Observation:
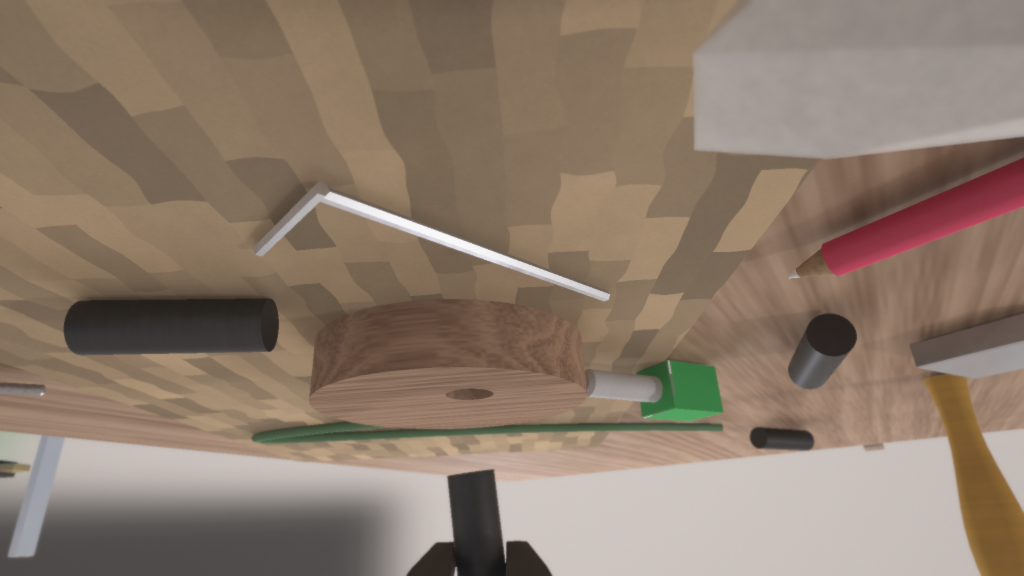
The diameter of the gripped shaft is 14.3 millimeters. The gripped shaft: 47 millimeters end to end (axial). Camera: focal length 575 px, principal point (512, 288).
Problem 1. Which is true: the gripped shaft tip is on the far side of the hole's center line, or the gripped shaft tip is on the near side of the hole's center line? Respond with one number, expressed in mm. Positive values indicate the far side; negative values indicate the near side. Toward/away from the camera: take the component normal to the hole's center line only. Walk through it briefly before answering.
Tip at (470, 472), hole at (469, 394)
Gap along the axis ≈ 23.7 mm
Pushed straight in, it lands at (469, 394)
Its miss has a component of 0.2 px to the far side
Scale that way ≈ 0.73 px/mm
Offset = 0.2 / 0.73 = 0.3 mm
So: 0.3
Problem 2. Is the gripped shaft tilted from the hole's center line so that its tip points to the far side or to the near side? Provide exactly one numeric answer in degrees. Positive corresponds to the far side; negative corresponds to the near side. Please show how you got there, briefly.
If it were straight, the gripped shaft would be seen about 84° from end-on
It's seen about 92° from end-on
Its rear end leans 92 - 84 = 8° to the far side, so its tip points to the near side
So: -8
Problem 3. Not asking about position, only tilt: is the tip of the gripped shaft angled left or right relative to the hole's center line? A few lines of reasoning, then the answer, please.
Tip at (470, 472)
20 mm back along its center line: (478, 543)
If it were straight, that would be at (471, 545)
The difference has a component of 7.2 px right
At about 3.47 px/mm, that's 7.2 / 3.47 = 2.1 mm
Its rear end leans asin(2.1 / 20) = 6° that way, so its tip points left
So: Left
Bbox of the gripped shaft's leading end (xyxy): [447, 469, 494, 476]
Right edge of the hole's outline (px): (493, 393)
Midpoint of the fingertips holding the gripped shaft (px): (481, 549)
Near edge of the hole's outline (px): (469, 388)
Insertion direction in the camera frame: [-0.04, -0.92, 0.40]
